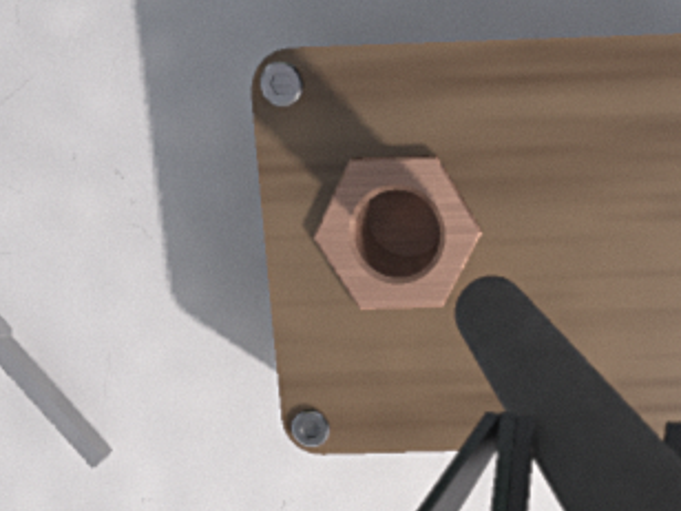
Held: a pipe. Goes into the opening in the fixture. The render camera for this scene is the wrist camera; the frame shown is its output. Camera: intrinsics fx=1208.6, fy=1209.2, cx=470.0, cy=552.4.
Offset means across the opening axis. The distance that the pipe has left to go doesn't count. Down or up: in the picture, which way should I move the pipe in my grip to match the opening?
up

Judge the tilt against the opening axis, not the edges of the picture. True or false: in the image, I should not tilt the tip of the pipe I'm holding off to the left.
True

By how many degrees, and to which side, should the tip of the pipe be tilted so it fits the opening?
8° to the right

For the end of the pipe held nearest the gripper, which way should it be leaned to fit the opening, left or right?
left

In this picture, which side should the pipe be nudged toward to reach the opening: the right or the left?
It should be nudged toward the left.

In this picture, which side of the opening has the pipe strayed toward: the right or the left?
It has strayed toward the right.
